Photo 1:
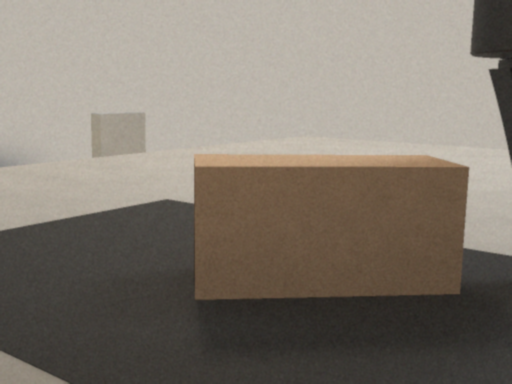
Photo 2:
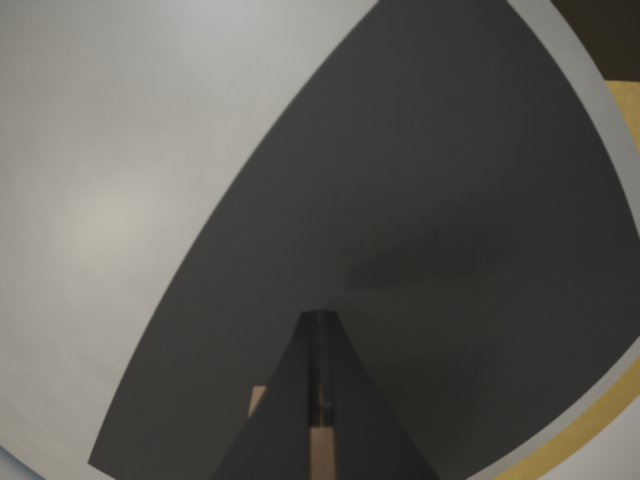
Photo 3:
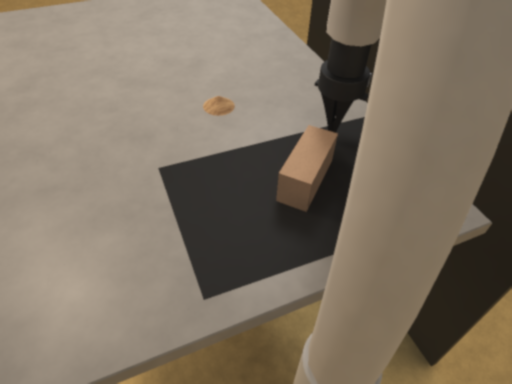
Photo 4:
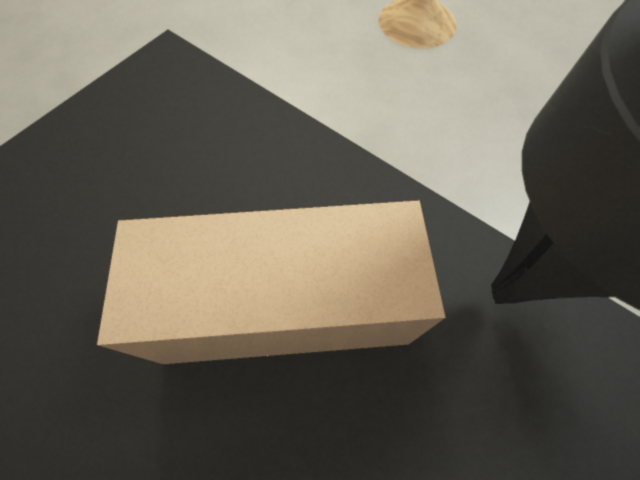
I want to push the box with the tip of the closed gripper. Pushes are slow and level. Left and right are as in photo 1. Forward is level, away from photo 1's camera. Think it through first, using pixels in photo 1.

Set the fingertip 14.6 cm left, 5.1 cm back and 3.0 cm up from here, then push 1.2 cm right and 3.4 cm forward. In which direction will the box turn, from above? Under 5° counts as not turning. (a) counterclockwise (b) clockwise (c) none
Center of mass: (321, 221)
Path: (253, 208) to (278, 195)
Looking along the push, its line passes 1.7 cm left of the center of mass.
Pushing on the left turns it clockwise.
Answer: b
